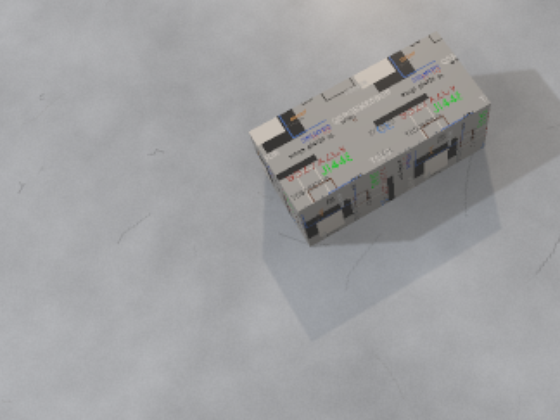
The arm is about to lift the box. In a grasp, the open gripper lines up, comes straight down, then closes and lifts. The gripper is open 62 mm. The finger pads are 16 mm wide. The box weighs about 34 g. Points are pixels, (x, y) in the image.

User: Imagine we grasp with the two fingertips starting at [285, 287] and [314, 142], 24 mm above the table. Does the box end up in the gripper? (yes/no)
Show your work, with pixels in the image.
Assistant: Way in: a finger hits the box at [292, 120].
Answer: no
